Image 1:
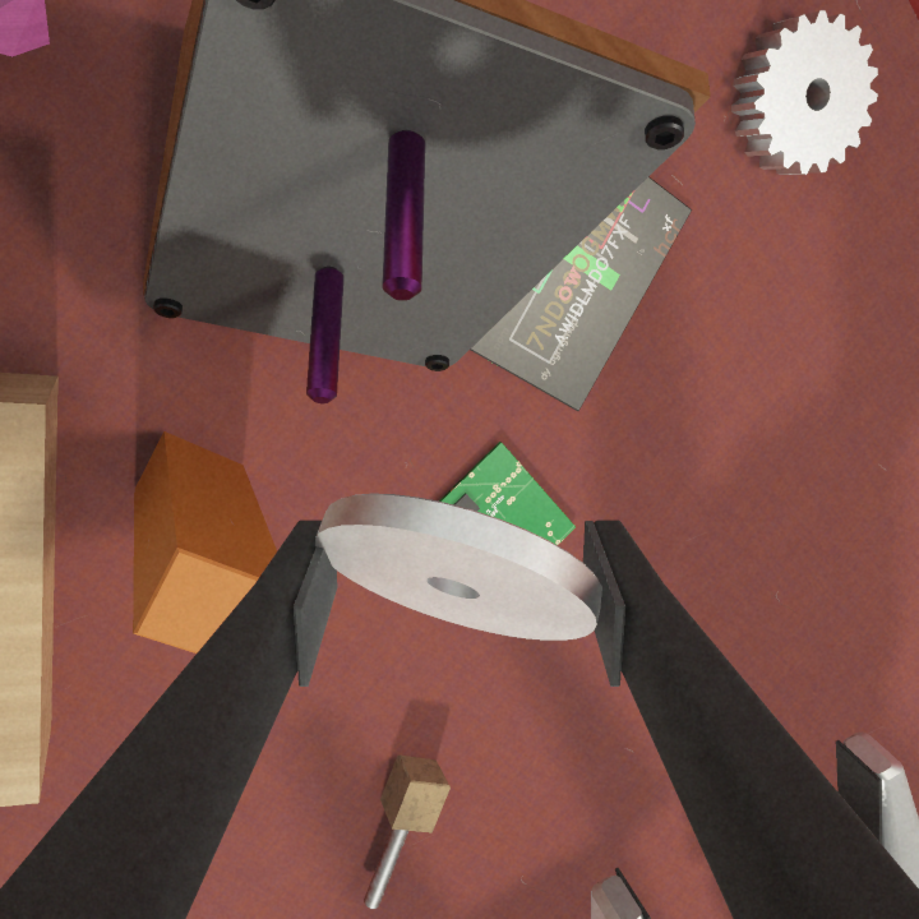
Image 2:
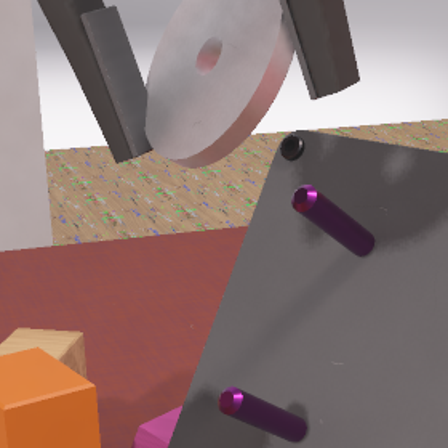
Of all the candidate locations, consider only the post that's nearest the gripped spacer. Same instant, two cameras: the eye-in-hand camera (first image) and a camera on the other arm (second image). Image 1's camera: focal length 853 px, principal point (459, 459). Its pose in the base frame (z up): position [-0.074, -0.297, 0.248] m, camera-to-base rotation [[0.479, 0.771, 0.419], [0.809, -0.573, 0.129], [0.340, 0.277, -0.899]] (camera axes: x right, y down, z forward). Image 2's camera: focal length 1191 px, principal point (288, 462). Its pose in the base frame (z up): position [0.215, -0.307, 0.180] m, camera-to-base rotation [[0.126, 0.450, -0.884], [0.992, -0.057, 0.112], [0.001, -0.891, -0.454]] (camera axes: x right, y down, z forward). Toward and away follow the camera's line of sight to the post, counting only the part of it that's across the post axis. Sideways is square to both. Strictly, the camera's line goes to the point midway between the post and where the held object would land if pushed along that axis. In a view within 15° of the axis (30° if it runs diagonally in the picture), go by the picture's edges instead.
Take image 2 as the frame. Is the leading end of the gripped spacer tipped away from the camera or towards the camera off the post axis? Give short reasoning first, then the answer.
Leading end at (227, 66)
10 mm back along its center line: (184, 41)
If it were straight, that would be at (196, 39)
The difference has a component of 10.0 px away from the camera
At about 3.96 px/mm, that's 10.0 / 3.96 = 2.5 mm
Its tail end leans asin(2.5 / 10) = 14° that way, so its leading end points towards the camera
Final answer: Towards

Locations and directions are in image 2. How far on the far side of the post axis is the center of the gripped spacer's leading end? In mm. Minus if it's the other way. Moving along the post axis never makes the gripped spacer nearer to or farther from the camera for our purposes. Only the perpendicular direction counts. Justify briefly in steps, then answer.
Image 2: leading end at (227, 66), post at (300, 195)
Image 1: leading end at (462, 558), post at (401, 294)
Let g be the gap along the axis, d the offset away from image 2's camera, and s the offset downward in image 2
s ≈ -10.4 mm
In image 2 it looks 24.9 mm out along the axis: 0.63 g + 0.78 d + 0.02 s = 24.9
In image 1 it looks 35.5 mm out along the axis: 0.86 g - 0.34 d + 0.37 s = 35.5
Solving: g = 44.3 mm, d = -3.6 mm
Final answer: -3.6
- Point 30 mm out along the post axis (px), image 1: (395, 471)
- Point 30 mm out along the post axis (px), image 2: (224, 137)
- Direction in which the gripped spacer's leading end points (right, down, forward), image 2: [0.73, 0.24, 0.64]
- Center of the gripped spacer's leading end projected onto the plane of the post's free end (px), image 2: (340, 164)
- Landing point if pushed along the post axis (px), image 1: (463, 280)

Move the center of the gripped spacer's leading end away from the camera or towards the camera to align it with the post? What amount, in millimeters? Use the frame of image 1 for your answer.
5.0 mm away
